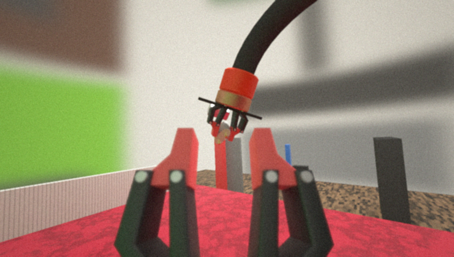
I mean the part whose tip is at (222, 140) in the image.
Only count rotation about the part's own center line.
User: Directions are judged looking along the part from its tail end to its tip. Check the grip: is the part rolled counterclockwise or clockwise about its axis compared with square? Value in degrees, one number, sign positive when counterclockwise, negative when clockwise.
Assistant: +21.7
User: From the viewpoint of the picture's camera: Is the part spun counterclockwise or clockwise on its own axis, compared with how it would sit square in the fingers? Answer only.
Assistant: Clockwise
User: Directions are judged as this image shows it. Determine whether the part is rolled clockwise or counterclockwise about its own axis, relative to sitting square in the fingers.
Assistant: Clockwise
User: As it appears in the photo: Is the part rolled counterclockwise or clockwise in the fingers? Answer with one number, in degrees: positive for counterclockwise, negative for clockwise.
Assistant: -21.7
